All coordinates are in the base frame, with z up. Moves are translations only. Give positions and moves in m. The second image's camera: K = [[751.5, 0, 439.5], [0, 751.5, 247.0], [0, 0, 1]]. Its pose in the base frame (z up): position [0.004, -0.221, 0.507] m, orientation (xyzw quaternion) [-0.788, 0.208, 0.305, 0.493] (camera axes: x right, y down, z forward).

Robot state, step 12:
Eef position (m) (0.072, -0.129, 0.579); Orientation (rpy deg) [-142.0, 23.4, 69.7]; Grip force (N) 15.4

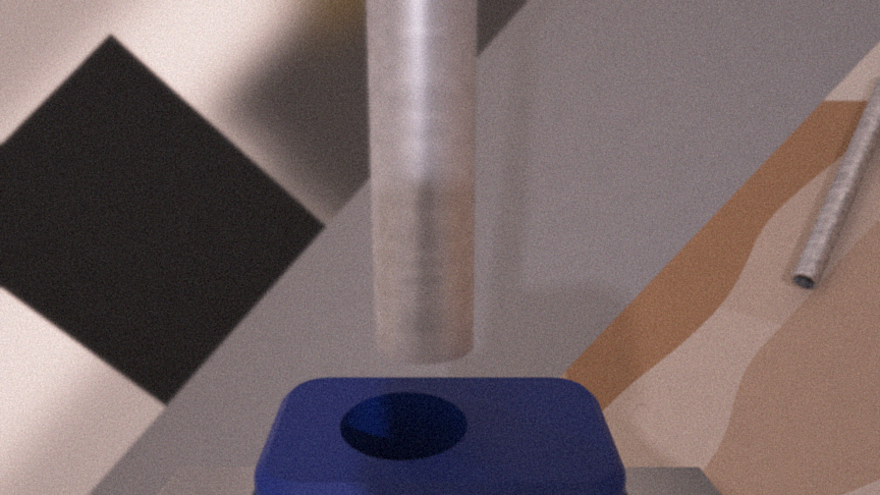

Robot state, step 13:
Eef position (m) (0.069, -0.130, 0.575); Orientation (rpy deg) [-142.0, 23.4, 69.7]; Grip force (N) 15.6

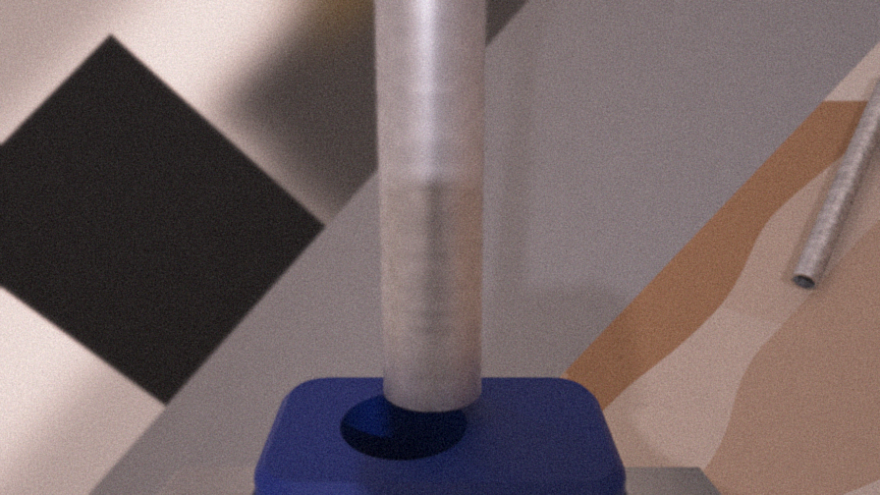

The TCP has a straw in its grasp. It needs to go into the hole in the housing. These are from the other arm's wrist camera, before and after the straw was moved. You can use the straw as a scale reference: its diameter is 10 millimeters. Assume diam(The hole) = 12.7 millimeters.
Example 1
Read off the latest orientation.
[-142.0, 23.4, 69.7]
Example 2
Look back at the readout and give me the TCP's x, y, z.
(0.069, -0.130, 0.575)
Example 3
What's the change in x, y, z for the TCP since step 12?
(-0.003, -0.001, -0.004)
